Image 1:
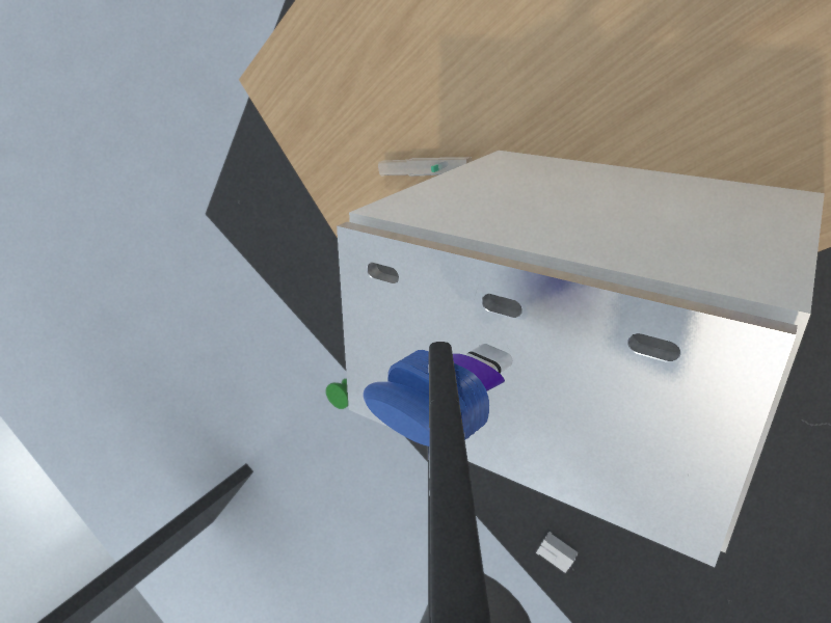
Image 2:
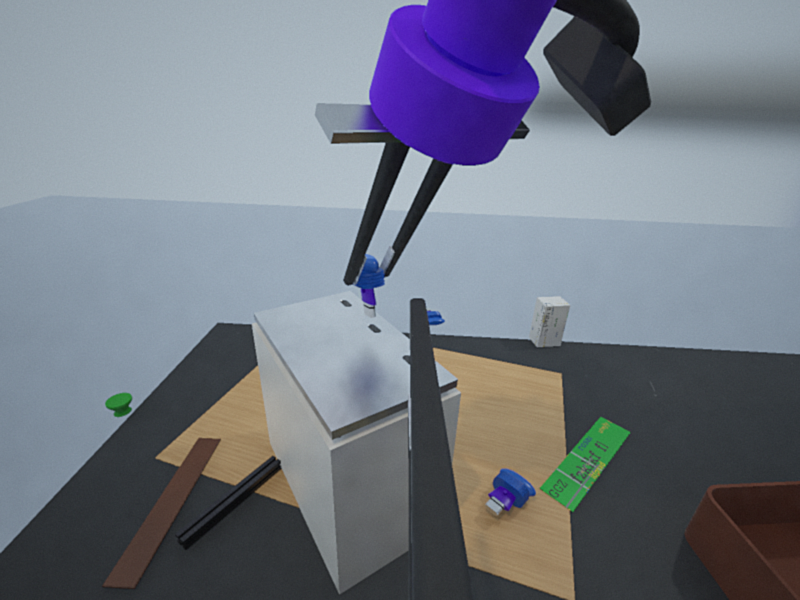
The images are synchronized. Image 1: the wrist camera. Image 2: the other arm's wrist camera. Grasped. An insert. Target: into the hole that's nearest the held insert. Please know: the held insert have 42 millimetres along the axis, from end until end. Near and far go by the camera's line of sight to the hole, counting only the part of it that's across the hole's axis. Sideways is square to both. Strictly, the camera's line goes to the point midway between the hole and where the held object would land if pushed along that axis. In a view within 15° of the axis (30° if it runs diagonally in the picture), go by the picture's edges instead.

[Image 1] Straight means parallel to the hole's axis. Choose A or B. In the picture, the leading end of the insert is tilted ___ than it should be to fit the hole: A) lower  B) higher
A
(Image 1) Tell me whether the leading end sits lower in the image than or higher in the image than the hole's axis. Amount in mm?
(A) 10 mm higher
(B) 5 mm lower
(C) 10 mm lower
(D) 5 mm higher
C
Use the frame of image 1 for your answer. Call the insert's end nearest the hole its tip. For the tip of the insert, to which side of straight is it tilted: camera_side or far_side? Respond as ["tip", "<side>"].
["tip", "camera_side"]
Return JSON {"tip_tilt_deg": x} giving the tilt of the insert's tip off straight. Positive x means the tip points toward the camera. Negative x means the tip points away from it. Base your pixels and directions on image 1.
{"tip_tilt_deg": 5.8}
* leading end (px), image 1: (496, 354)
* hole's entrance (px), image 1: (501, 305)
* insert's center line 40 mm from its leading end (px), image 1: (405, 417)
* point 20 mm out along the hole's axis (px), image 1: (471, 331)
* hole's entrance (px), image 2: (374, 328)
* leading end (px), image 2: (370, 315)
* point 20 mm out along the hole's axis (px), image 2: (374, 304)
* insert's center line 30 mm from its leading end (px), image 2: (366, 273)
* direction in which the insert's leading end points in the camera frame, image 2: [0.06, 0.94, 0.33]
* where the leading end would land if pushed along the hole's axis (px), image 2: (370, 335)
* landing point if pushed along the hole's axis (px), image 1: (519, 331)
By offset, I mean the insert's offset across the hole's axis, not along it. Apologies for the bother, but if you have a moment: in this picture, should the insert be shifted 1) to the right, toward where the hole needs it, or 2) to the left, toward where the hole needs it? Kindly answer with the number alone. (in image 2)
1
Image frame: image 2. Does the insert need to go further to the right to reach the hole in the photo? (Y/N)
Y
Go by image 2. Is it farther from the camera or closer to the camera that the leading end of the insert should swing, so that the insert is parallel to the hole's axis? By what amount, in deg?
farther, 7.5 deg
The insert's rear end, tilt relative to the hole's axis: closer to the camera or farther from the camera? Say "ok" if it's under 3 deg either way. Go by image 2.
farther
